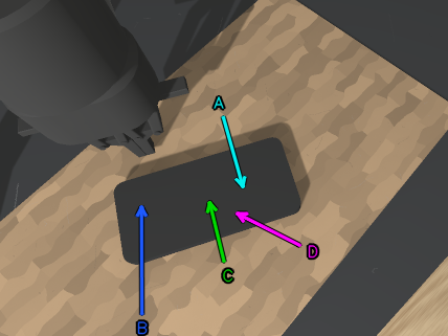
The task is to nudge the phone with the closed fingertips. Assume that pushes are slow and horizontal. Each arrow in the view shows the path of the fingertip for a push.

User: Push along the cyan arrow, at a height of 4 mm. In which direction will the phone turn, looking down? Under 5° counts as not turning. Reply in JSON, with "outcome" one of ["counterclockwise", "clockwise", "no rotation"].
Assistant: {"outcome": "clockwise"}
